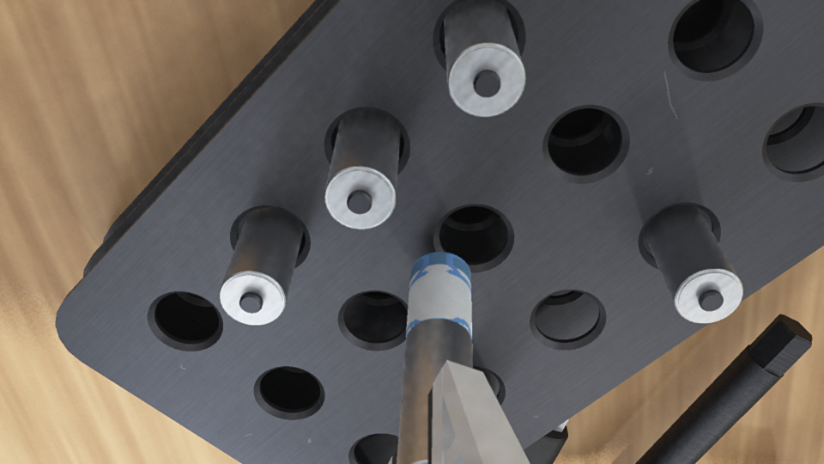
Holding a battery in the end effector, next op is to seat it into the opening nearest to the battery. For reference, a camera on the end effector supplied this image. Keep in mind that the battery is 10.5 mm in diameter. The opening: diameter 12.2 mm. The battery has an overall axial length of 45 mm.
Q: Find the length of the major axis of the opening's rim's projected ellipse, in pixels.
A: 69

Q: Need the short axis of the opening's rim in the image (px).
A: 59

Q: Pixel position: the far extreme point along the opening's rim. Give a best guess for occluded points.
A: x=475, y=268

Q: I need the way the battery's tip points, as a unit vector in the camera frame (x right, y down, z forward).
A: [0.04, -0.59, 0.80]

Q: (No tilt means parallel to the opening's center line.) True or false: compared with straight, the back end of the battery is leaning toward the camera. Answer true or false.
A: false

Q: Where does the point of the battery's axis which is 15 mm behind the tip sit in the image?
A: x=439, y=334

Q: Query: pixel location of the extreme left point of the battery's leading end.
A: x=411, y=275

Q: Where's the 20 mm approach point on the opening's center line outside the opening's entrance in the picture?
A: x=480, y=307

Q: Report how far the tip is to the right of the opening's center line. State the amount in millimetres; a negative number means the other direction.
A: -6.1

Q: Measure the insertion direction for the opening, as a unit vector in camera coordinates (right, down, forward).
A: [0.01, -0.52, 0.86]

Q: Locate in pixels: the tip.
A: x=440, y=274

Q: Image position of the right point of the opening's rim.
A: x=508, y=237

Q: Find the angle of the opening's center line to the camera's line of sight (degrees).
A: 32

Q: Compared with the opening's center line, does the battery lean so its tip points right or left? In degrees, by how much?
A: 2° right

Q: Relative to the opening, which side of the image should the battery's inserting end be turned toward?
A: Left

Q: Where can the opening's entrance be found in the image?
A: x=473, y=239

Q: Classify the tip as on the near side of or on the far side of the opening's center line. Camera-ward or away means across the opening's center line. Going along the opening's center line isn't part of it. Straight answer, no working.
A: far side

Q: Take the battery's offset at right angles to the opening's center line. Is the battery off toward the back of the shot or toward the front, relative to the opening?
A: Toward the back

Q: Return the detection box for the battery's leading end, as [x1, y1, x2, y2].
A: [411, 251, 469, 296]

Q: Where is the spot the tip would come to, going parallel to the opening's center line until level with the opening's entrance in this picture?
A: x=440, y=261
